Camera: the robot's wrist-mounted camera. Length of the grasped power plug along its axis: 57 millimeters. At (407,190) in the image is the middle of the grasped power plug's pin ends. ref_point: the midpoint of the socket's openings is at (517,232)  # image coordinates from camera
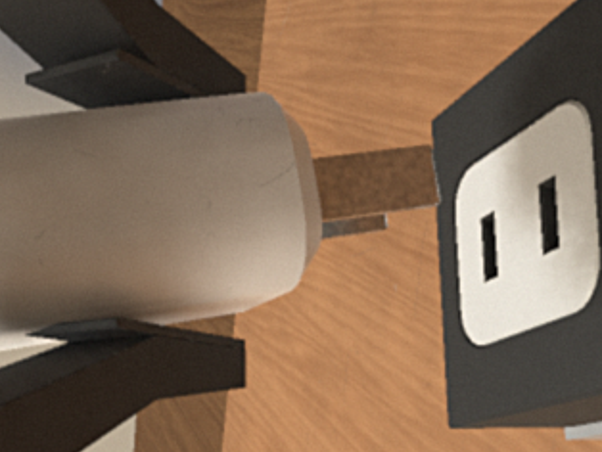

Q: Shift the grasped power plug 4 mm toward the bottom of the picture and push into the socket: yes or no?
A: No. Tilt the grasped power plug's tail end 9 degrees toward the top of the picture and 3 degrees to the far side, pivoting on its tip. Roll it 5 degrees counterclockwise, as seen from its tail end. Then make that move, and slide it straight in.
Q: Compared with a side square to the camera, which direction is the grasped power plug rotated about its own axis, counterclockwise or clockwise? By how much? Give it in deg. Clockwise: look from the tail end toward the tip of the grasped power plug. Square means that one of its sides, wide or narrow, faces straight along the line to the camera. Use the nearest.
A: 10 degrees counterclockwise
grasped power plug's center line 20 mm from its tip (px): (238,212)
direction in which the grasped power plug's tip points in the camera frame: [0.94, -0.19, 0.27]
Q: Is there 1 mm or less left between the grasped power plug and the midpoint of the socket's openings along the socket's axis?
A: no
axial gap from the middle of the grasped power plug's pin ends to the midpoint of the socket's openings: 15 mm
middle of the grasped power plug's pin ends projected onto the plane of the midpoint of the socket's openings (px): (522,196)
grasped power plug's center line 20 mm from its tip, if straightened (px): (235,180)
